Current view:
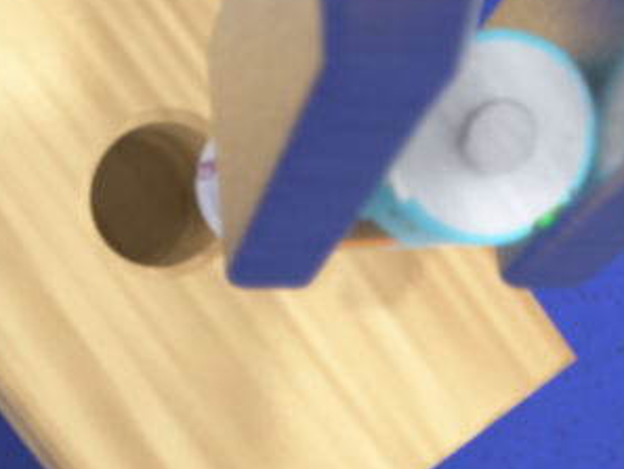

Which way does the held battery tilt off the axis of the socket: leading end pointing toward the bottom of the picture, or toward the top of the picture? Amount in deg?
0 degrees

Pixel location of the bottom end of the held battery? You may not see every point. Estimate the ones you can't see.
x=267, y=180

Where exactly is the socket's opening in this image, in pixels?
x=163, y=194

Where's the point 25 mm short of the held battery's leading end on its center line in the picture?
x=359, y=163

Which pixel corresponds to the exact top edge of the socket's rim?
x=167, y=120

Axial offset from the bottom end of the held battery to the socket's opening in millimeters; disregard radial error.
Unclear from nearly end-on: probably 20 to 40 mm. A look from the side would help.

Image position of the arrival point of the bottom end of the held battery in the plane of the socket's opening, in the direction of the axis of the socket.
x=199, y=193
